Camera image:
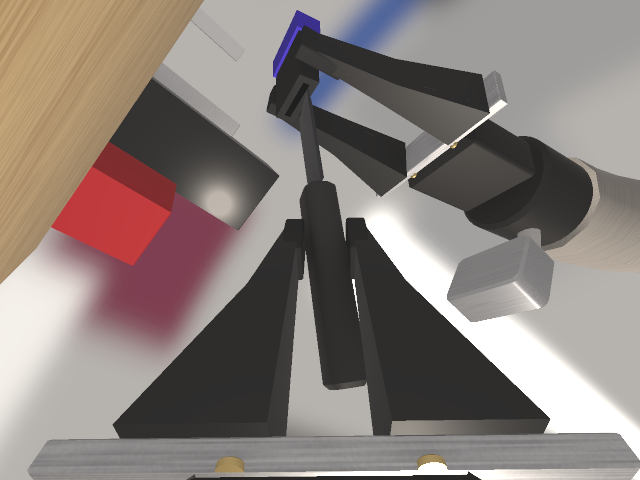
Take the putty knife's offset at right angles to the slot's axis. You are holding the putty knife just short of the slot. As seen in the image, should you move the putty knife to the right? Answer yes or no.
No
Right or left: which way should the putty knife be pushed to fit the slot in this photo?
It should be pushed to the left.
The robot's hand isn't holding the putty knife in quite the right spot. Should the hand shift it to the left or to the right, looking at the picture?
It should shift it to the left.
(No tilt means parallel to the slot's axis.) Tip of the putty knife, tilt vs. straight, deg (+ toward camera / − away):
2°
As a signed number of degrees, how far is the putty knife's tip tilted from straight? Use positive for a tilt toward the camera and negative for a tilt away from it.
+2°
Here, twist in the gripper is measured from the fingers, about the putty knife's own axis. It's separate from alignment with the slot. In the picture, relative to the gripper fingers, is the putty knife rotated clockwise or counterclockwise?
It's rotated clockwise.
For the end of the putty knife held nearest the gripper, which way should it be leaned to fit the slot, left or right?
left
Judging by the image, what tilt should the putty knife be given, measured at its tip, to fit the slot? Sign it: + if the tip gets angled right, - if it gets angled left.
5°
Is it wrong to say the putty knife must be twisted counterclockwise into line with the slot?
Yes
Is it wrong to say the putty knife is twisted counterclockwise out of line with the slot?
No
